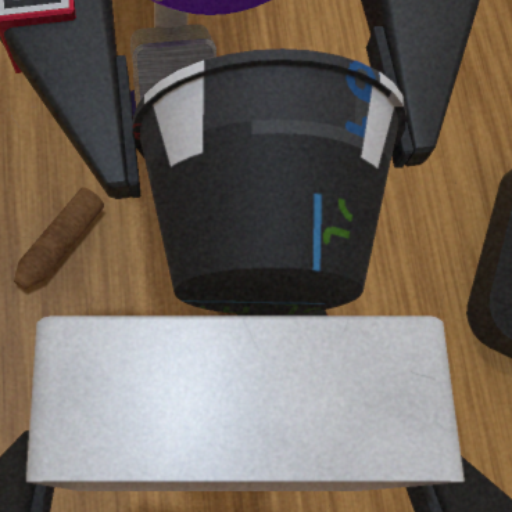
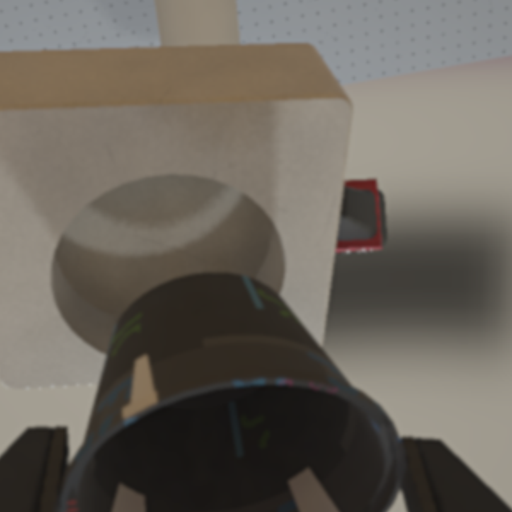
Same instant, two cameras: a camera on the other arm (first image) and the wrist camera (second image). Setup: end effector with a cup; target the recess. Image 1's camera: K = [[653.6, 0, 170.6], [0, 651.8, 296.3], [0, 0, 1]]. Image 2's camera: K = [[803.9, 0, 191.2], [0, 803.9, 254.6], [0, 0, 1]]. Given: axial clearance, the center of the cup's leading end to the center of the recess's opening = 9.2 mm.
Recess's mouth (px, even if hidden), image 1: x=234, y=352
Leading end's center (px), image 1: x=266, y=294
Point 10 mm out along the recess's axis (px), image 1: x=233, y=304
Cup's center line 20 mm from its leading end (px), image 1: x=265, y=196
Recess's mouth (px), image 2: x=169, y=278
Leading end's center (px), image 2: x=203, y=344
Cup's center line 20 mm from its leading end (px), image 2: x=220, y=427
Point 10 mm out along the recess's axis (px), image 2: x=174, y=310
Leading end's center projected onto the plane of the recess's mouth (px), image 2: x=197, y=314
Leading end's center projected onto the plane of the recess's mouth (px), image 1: x=269, y=341
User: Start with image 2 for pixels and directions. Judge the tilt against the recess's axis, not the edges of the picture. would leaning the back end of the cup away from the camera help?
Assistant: no
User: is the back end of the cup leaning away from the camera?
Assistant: yes
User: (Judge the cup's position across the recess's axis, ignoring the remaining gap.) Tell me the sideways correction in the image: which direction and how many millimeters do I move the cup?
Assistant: Left, 4.2 mm
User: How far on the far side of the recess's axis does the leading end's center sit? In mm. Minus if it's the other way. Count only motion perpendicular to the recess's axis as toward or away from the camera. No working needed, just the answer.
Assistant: 9.8
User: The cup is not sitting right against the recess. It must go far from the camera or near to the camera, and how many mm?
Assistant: Near to the camera, by 9.8 mm.
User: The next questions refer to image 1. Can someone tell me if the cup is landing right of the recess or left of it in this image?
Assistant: It's landing right of it.
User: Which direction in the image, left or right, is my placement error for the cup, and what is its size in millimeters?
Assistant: Right, 6.6 mm
